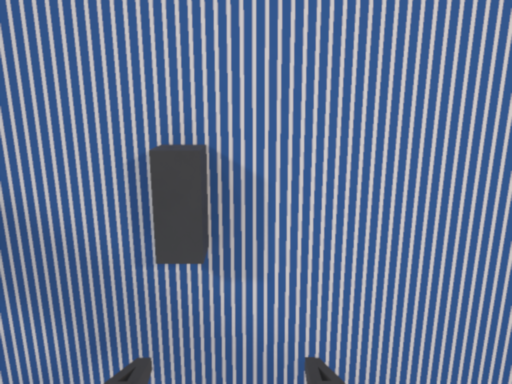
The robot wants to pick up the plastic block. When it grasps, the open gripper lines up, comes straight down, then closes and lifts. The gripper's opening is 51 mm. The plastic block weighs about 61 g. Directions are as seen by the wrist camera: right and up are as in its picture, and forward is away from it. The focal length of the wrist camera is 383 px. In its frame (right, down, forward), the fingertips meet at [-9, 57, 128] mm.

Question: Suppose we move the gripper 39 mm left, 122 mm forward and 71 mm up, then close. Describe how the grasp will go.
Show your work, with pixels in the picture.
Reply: Open fingertips: [143, 171] and [221, 171]
Their height above the table: 13 mm
Way in: clear.
The fingers overlap it by 17 mm from their tips.
Width at the pads: 30 mm
Once gripped, the pads press on it head-on.
Weight: about 61 g
Center of mass: [181, 202], 21 mm horizontally from the middle of where it's gripped
The pads can hold that.
Answer: It's held firmly, and lifts cleanly.

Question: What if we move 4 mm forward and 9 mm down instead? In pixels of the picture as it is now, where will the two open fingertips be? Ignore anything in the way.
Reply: [154, 383] and [303, 383]
